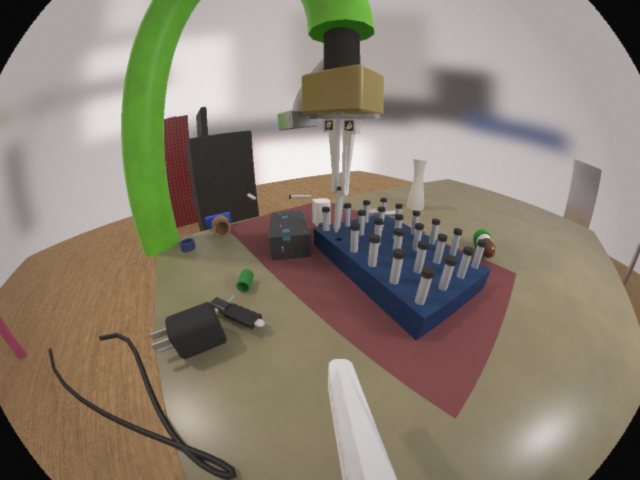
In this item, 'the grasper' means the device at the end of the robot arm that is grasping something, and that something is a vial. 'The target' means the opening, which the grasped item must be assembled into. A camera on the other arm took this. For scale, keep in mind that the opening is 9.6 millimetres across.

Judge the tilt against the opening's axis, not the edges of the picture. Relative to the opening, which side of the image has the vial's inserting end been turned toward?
Left
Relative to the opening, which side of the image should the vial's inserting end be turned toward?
Right
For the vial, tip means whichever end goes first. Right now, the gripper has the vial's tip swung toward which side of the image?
Left
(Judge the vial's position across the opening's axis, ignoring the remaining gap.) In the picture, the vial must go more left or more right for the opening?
More right
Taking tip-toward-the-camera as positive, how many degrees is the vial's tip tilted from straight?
17.2 degrees
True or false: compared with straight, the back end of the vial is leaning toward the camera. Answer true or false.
false
